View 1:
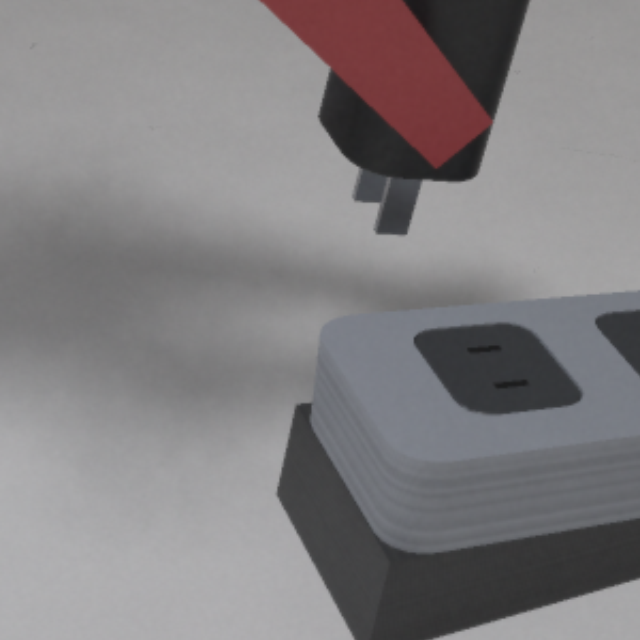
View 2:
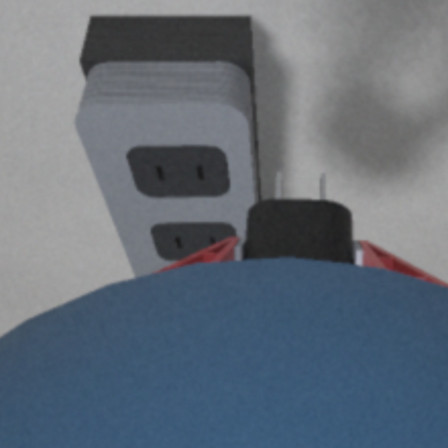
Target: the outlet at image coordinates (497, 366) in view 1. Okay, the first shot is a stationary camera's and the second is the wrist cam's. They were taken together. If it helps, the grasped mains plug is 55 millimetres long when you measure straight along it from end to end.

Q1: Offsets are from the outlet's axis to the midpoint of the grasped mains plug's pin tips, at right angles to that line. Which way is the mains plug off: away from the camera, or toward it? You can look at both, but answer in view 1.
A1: away
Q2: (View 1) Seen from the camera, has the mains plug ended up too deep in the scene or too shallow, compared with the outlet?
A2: Too deep
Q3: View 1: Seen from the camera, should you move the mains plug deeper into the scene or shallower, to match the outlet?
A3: Shallower
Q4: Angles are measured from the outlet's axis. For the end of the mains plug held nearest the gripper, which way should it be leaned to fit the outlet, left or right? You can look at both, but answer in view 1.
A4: left
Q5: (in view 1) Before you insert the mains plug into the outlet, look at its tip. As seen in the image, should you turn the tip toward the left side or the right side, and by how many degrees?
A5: The right side, 7.3 degrees
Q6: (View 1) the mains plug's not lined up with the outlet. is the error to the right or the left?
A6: to the left
